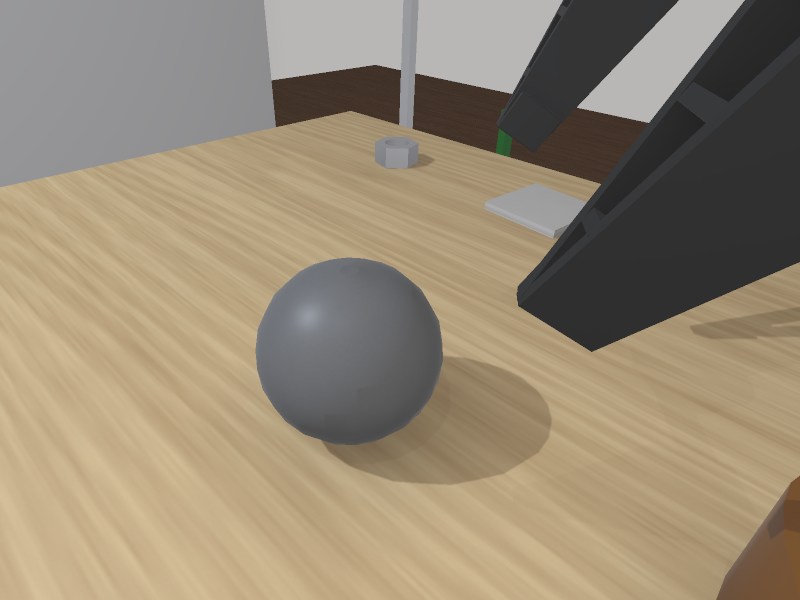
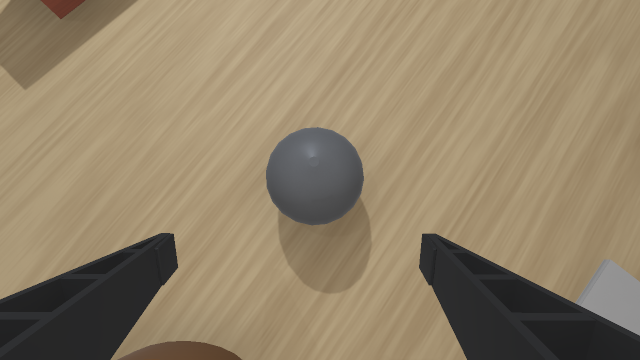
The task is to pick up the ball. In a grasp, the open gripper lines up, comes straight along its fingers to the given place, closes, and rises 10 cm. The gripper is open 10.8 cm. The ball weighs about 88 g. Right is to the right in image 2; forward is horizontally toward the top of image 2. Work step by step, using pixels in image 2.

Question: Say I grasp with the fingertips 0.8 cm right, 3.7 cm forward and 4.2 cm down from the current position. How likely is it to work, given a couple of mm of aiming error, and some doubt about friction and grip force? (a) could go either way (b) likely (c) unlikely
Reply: Open fingertips: [227, 189] and [407, 189]
Their height above the table: 5.5 cm
Way in: clear.
The fingers overlap it by 0.7 cm from their tips.
They meet a corner or a slope.
That's too steep for friction to hold.
Answer: c
